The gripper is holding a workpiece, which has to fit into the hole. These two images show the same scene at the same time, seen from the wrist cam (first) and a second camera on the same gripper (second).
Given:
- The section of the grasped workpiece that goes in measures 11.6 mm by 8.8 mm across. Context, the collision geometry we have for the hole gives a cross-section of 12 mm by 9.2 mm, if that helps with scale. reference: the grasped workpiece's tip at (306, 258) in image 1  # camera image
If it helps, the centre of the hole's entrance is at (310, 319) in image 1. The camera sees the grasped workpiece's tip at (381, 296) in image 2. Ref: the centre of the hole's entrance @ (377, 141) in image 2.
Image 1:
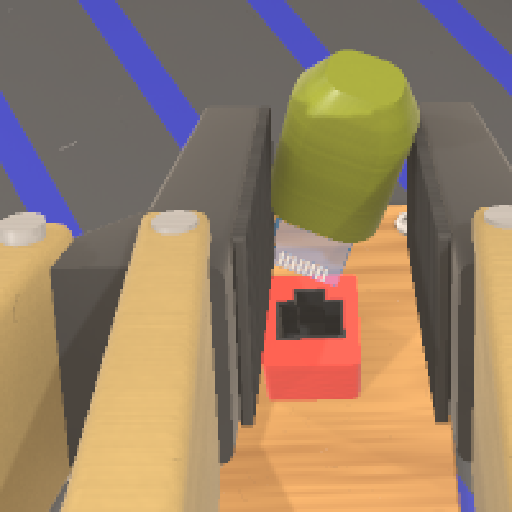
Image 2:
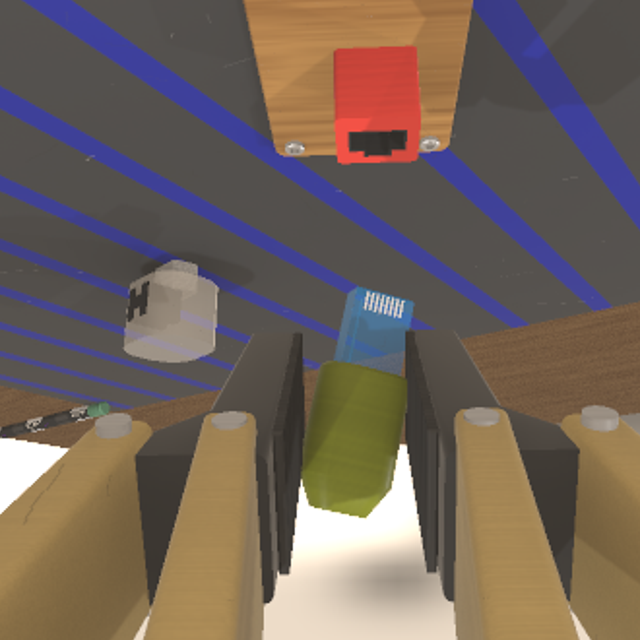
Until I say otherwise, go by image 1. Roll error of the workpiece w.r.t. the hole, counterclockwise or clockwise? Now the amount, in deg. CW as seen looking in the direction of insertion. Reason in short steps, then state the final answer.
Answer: Across its tip, its midline runs from (271, 245) to (341, 271)
Matched to the hole, that would run from (269, 255) to (342, 261)
So it's rolled about 18° clockwise
Answer: Clockwise, 18 deg

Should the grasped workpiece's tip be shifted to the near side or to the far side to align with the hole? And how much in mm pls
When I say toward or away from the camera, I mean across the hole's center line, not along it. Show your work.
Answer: Image 1: tip at (306, 258), hole at (310, 319)
Image 2: tip at (381, 296), hole at (377, 141)
Let g be the gap along the axis, d the offset away from image 1's camera, and s the offset to the right in image 1
s ≈ 0.1 mm
In image 1 it looks 9.2 mm out along the axis: 0.4 g + 0.92 d = 9.2
In image 2 it looks 29.6 mm out along the axis: 0.84 g + 0.55 d + 0.02 s = 29.6
Solving: g = 40.1 mm, d = -7.4 mm
Answer: Far side, 7.4 mm

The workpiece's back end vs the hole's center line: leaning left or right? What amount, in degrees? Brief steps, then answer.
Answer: Tip at (306, 258)
30 mm back along its center line: (347, 132)
If it were straight, that would be at (298, 154)
The difference has a component of 51.6 px right
At about 7.5 px/mm, that's 51.6 / 7.5 = 6.9 mm
Its back end leans asin(6.9 / 30) = 13° that way, so its tip points left
Answer: Right, 13 deg

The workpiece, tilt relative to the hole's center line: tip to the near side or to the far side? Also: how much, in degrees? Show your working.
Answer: Tip at (306, 258)
30 mm back along its center line: (347, 132)
If it were straight, that would be at (298, 154)
The difference has a component of 21.3 px to the far side
At about 6.32 px/mm, that's 21.3 / 6.32 = 3.4 mm
Its back end leans asin(3.4 / 30) = 7° that way, so its tip points to the near side
Answer: Near side, 7 deg

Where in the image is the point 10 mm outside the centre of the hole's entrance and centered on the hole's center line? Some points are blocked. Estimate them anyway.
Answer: (308, 296)

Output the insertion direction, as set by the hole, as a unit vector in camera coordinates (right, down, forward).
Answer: [0.03, 0.62, 0.78]

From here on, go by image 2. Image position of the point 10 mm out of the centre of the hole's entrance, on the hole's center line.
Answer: (378, 180)

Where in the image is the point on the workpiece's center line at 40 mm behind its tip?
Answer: (338, 506)

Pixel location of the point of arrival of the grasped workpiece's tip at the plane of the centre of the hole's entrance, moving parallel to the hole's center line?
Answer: (375, 121)

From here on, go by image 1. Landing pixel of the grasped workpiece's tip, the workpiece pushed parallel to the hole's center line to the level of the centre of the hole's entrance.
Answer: (314, 357)
